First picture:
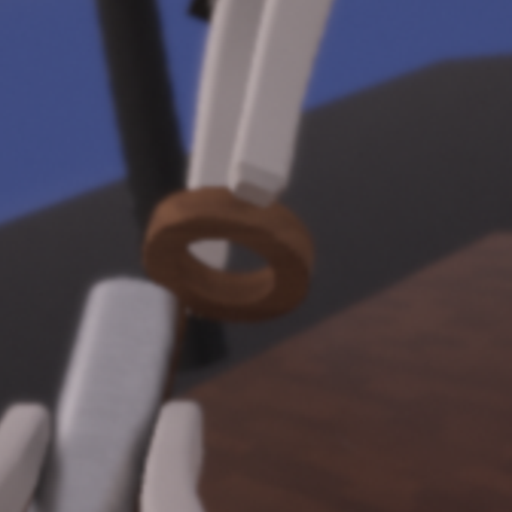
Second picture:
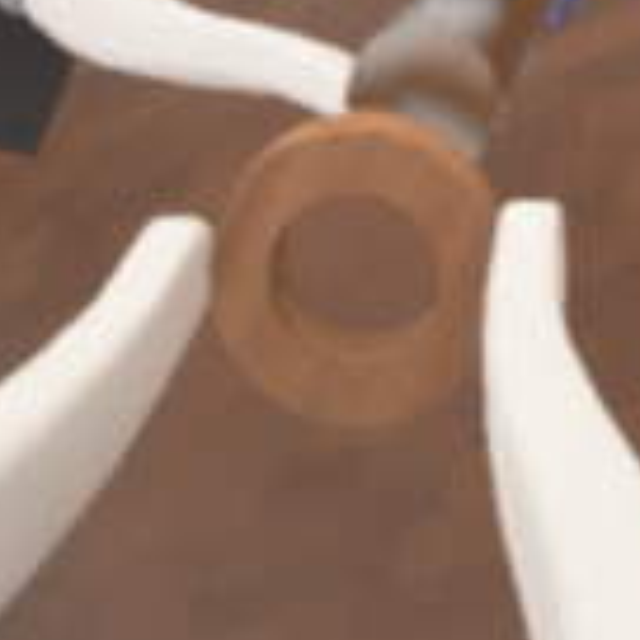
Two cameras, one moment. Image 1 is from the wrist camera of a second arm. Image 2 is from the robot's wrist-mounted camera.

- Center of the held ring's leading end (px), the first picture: (225, 272)
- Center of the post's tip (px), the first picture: (137, 308)
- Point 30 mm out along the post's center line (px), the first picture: (176, 150)
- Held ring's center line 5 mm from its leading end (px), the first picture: (230, 246)
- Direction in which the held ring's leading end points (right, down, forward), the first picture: [-0.18, 0.62, -0.76]
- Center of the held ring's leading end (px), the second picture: (366, 251)
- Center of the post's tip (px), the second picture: (420, 101)
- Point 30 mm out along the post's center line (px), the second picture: (342, 208)
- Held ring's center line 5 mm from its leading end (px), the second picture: (355, 274)
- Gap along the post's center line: 8.0 mm
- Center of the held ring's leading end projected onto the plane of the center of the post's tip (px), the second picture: (386, 221)
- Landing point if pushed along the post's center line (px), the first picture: (216, 319)
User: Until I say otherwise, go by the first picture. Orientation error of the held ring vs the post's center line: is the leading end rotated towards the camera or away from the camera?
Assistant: Towards
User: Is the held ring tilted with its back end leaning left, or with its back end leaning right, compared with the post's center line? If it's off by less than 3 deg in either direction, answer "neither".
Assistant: neither
